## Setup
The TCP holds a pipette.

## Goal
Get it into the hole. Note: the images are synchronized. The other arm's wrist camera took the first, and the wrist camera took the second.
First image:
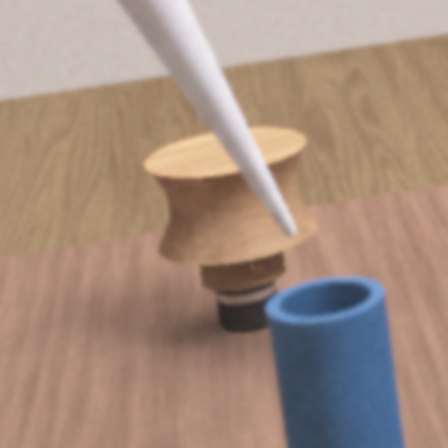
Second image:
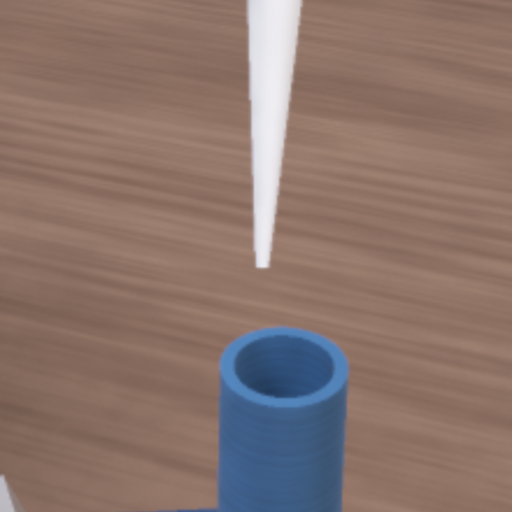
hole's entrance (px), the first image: (325, 298)
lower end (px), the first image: (291, 233)
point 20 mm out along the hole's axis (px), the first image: (304, 148)
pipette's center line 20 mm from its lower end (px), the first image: (212, 100)
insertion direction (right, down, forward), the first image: [0.11, 0.98, 0.18]
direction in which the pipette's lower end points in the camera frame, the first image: [0.43, 0.85, 0.32]
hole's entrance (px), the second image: (284, 365)
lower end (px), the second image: (262, 266)
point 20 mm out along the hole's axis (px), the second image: (289, 218)
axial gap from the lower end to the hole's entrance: 10.7 mm
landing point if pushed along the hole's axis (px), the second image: (260, 343)
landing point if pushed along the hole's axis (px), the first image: (303, 314)
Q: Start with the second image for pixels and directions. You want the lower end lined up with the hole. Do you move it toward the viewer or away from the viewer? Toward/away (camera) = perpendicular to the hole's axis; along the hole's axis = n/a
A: toward
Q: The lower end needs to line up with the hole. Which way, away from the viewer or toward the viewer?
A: toward
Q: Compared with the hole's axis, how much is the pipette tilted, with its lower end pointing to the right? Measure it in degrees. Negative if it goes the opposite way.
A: -1
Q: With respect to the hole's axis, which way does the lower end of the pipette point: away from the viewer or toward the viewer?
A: toward
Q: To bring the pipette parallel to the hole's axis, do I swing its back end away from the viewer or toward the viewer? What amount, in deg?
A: 22° toward
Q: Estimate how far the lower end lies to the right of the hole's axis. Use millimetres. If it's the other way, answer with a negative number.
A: -2.9
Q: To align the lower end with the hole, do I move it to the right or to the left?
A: right
